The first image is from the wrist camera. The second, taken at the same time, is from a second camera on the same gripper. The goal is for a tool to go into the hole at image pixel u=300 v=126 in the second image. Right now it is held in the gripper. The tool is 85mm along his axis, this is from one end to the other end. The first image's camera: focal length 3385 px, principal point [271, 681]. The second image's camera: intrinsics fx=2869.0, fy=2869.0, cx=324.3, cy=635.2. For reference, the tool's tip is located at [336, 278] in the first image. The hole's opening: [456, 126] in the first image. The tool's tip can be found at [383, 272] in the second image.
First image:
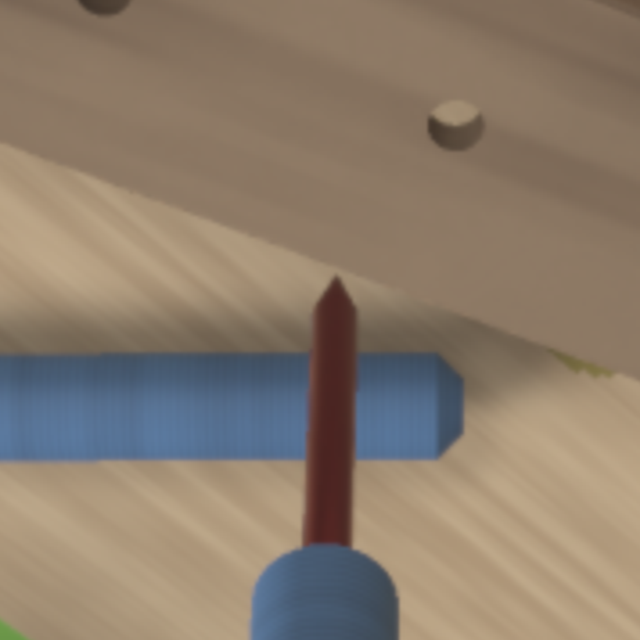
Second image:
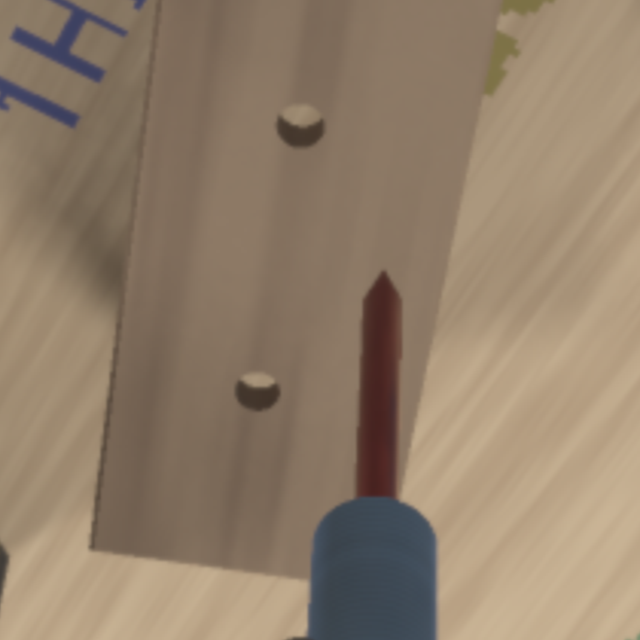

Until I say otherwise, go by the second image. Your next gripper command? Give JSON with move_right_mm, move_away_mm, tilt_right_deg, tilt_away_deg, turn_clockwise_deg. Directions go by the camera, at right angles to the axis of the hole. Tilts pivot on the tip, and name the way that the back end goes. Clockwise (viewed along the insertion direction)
{"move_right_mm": -6.3, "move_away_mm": -5.4, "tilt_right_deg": 0, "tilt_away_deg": 0, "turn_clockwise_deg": 0}
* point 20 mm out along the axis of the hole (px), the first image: [459, 303]
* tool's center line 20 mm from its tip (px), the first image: [329, 473]
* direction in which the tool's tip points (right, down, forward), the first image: [0.03, -0.62, 0.78]
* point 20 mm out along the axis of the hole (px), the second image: [288, 274]
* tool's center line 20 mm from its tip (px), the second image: [378, 437]
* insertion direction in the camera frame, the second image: [0.03, -0.62, 0.78]
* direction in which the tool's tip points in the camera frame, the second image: [0.03, -0.62, 0.78]
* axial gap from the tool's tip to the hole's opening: 10.2 mm
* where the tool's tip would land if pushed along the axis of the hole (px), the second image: [385, 198]
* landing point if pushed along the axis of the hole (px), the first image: [339, 190]
